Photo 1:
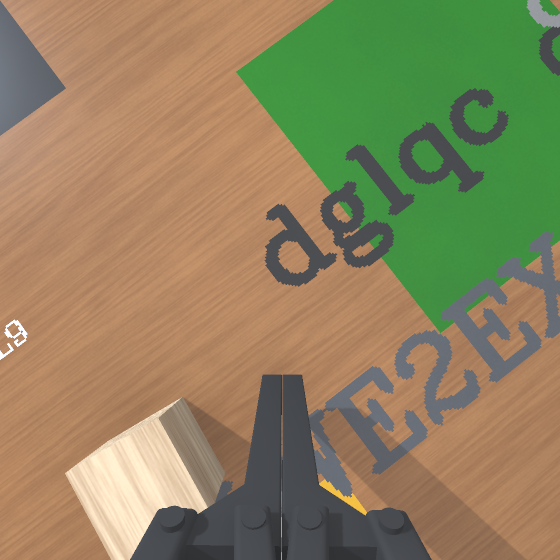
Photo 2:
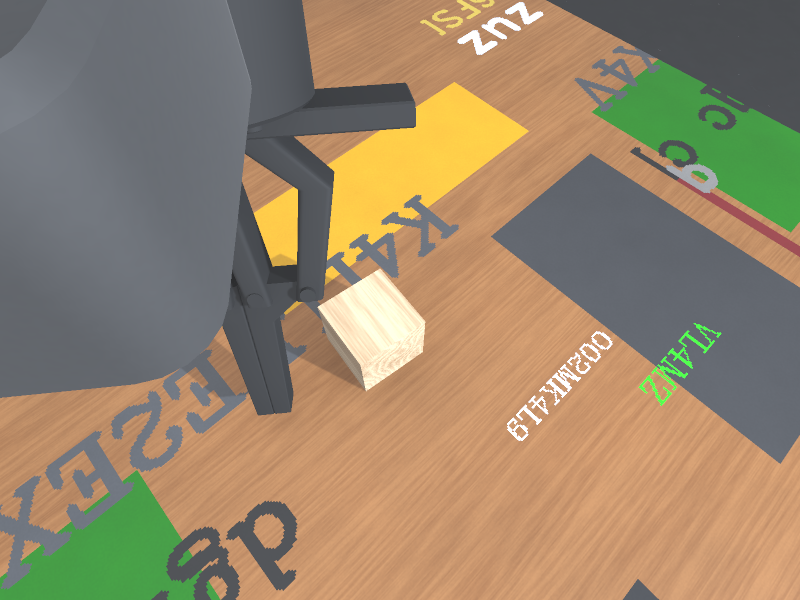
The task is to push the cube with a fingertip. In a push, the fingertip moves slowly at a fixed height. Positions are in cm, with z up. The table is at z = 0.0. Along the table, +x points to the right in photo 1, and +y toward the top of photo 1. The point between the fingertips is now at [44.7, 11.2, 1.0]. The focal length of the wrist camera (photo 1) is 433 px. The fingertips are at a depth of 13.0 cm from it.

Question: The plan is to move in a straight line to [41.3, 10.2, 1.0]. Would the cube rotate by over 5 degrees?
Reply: Yes.

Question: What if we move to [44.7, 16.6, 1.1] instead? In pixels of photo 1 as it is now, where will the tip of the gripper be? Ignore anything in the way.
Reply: [282, 210]

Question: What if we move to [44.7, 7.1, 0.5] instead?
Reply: [282, 521]
